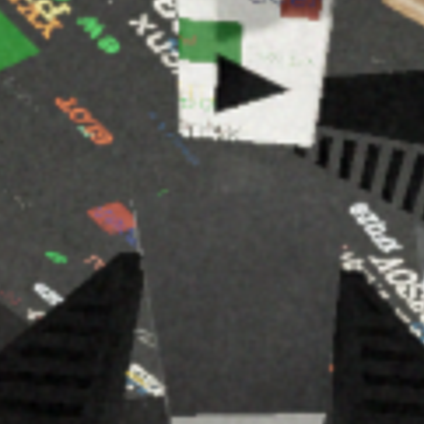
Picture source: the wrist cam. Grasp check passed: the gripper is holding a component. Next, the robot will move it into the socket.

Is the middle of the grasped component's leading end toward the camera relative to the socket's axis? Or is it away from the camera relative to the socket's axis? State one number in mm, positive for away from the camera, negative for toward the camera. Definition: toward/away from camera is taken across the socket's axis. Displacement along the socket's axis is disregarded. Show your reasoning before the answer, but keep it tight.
Tip at (236,170), socket at (240,86)
Gap along the axis ≈ 15.9 mm
Pushed straight in, it lands at (243,98)
Its miss has a component of 11.7 px away from the camera
Scale that way ≈ 4.02 px/mm
Offset = 11.7 / 4.02 = 2.9 mm
Final answer: 2.9
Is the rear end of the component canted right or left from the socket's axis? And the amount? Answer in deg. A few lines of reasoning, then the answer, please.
Tip at (236,170)
30 mm back along its center line: (243,342)
If it were straight, that would be at (220,340)
The difference has a component of 23.4 px right
At about 7.21 px/mm, that's 23.4 / 7.21 = 3.2 mm
Its rear end leans asin(3.2 / 30) = 6° that way, so its tip points left
Final answer: 6° right
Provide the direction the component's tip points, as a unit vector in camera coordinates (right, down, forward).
[-0.04, -0.77, 0.63]
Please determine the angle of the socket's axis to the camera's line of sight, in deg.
46
